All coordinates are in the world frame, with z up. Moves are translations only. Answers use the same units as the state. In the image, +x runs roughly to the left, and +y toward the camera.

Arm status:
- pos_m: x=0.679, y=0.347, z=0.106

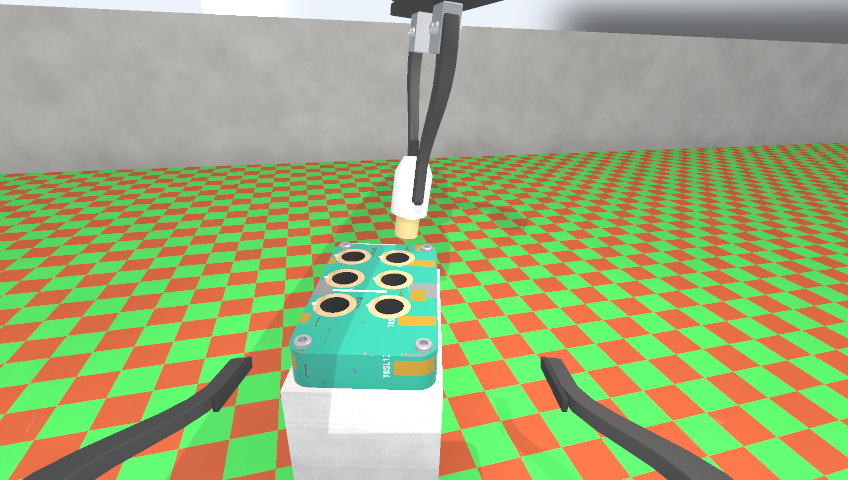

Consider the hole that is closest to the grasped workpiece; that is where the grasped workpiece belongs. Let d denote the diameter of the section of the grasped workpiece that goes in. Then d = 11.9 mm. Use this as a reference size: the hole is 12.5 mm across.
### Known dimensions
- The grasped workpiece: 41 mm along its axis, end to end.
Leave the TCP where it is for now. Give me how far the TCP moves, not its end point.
x=0.000, y=0.000, z=0.000
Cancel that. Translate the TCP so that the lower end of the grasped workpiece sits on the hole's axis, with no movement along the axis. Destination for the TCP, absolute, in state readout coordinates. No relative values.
x=0.683, y=0.345, z=0.106
